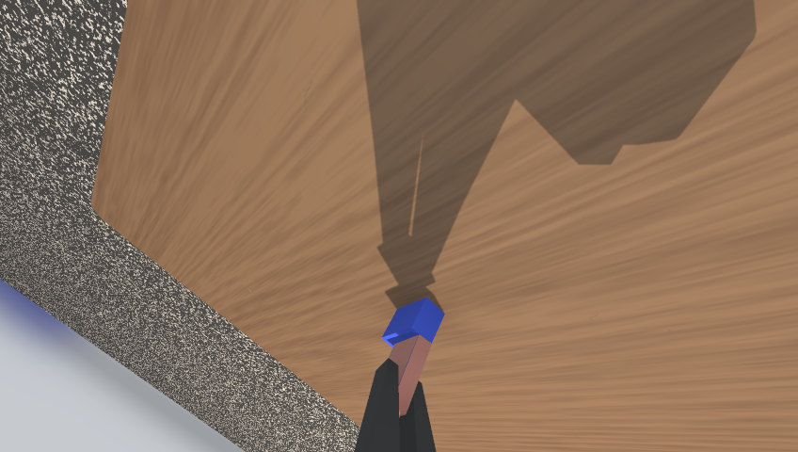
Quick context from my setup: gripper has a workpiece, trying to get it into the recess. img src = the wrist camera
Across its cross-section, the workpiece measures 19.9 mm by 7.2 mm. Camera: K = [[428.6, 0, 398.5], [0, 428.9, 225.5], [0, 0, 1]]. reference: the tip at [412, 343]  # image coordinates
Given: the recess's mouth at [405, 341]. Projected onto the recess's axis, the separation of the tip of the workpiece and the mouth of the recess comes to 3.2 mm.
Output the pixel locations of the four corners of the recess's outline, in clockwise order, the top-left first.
[386, 339], [411, 331], [425, 343], [399, 350]
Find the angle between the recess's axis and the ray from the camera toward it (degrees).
63°
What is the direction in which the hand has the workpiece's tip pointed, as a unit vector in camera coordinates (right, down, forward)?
[0.36, -0.68, 0.64]
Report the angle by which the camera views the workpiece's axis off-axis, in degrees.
64°
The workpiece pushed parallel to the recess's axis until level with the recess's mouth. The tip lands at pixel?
[415, 337]
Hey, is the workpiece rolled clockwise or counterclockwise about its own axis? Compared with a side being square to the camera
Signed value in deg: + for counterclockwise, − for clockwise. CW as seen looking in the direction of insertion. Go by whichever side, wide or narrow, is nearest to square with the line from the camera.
-26
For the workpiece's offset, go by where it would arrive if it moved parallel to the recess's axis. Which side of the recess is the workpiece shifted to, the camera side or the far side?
The camera side, 8.4 mm.
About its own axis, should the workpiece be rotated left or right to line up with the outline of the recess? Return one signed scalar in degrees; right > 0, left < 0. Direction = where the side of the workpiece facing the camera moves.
2
